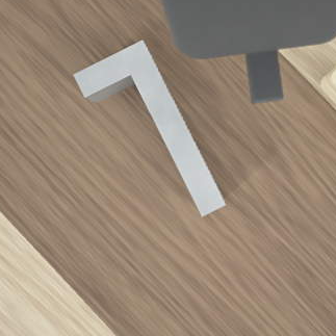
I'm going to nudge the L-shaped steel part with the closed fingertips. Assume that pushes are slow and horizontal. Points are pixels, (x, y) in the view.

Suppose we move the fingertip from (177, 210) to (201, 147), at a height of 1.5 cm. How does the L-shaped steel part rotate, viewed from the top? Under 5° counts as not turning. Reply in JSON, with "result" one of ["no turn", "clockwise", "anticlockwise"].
{"result": "anticlockwise"}
